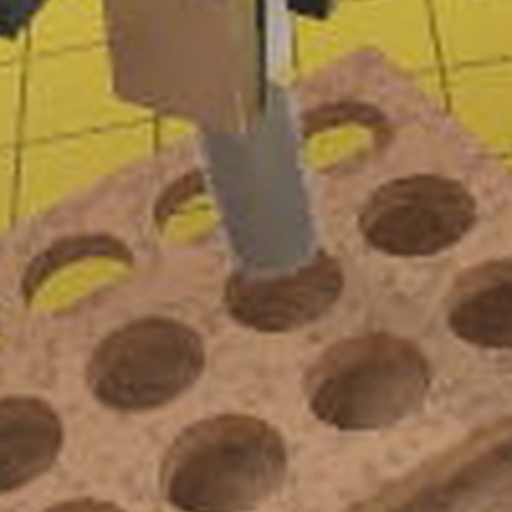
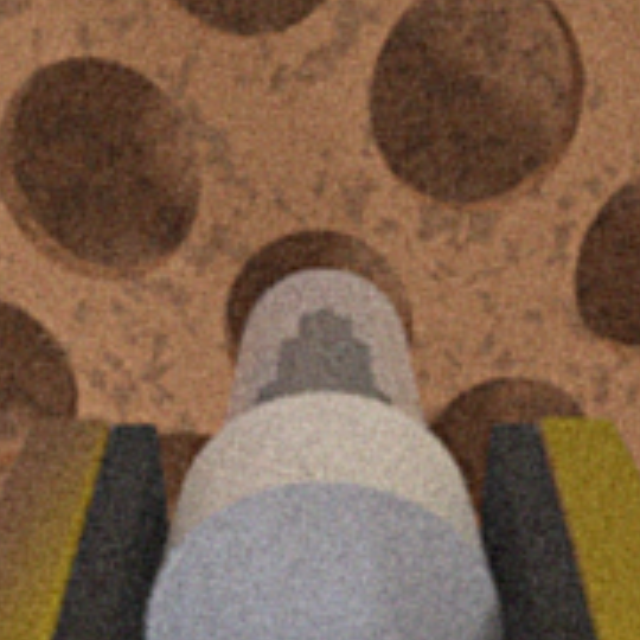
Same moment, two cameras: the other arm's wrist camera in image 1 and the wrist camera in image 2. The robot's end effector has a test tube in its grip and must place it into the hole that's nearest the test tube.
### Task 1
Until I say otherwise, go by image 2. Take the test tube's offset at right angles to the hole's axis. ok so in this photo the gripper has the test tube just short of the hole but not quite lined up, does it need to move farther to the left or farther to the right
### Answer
farther to the left

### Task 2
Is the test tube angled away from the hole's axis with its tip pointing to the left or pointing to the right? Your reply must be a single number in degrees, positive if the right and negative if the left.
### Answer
0

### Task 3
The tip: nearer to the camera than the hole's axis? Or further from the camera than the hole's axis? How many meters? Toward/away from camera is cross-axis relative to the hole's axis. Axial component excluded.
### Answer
0.000 m

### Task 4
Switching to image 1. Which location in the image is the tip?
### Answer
[274, 247]

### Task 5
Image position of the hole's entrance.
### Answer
[283, 287]

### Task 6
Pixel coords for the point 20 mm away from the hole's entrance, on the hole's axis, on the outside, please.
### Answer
[261, 195]

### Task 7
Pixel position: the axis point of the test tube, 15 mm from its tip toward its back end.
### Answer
[257, 176]

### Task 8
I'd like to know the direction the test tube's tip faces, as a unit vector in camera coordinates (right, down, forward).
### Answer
[0.02, 0.63, 0.78]

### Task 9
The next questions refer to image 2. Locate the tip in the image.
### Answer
[324, 351]

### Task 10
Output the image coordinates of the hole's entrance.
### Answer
[317, 330]

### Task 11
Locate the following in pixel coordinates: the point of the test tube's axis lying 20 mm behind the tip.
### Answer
[324, 427]

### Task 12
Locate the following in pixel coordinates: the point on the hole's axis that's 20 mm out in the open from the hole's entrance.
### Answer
[315, 397]

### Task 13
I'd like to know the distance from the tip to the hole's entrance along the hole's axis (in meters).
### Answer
0.008 m

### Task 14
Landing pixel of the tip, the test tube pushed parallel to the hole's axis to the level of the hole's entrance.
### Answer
[324, 327]

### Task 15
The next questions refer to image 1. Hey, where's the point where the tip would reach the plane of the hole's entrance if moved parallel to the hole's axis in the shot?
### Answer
[283, 283]
